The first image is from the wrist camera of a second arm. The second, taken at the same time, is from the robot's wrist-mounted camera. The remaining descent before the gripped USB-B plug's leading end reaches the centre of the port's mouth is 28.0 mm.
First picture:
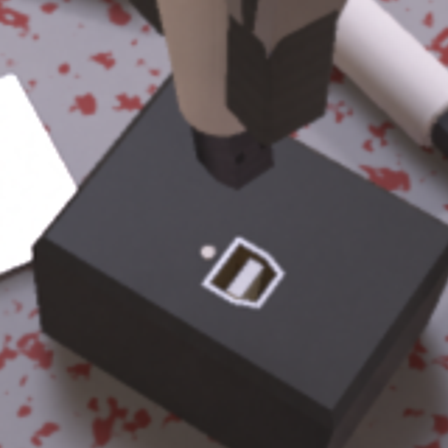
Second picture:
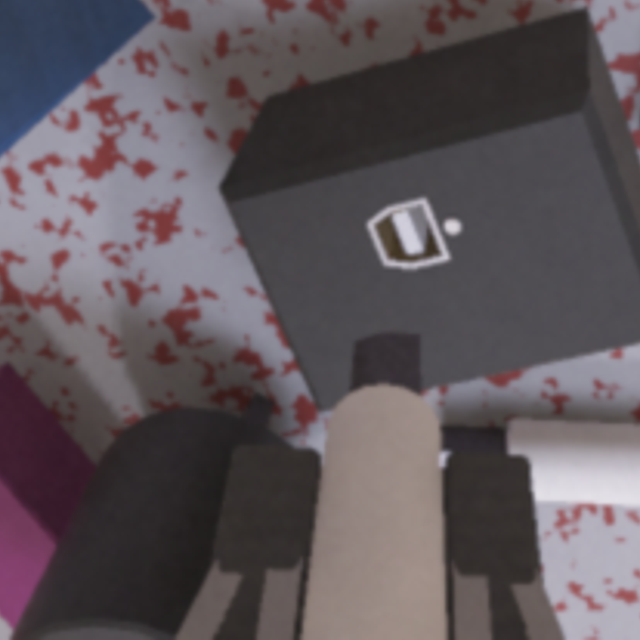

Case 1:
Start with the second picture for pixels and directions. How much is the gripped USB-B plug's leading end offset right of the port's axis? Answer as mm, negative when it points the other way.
1.1

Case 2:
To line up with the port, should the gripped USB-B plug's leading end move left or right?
left

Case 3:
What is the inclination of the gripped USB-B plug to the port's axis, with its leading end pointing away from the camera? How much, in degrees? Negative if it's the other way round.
9

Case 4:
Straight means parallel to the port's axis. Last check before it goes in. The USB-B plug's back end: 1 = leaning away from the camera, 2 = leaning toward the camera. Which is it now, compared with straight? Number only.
2

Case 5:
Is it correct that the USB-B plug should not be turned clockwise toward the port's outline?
Yes

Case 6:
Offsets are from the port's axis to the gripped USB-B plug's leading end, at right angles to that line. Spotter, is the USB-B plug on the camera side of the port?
Yes

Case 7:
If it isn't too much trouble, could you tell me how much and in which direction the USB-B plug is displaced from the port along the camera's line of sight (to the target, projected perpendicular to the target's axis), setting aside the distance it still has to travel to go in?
3.2 mm toward the camera

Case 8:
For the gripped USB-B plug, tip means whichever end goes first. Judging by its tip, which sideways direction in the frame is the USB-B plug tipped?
Left

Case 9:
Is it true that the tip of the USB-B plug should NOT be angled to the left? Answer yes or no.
yes

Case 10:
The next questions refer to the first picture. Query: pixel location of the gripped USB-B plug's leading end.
(239, 161)

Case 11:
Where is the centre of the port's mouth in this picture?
(245, 275)

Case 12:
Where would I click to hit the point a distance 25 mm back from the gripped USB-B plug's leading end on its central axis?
(217, 15)

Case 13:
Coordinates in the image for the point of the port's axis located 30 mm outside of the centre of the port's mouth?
(267, 149)

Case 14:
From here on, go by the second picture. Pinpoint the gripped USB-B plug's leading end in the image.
(386, 364)

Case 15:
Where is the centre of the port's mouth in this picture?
(406, 236)

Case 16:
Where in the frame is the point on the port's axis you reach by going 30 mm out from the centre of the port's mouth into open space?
(368, 397)

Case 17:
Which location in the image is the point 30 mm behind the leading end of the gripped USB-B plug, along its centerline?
(377, 573)

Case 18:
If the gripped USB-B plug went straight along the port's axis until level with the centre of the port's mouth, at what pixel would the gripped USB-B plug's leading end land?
(418, 218)

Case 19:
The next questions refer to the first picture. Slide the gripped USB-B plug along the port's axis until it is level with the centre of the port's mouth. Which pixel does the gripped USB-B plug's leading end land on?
(223, 277)
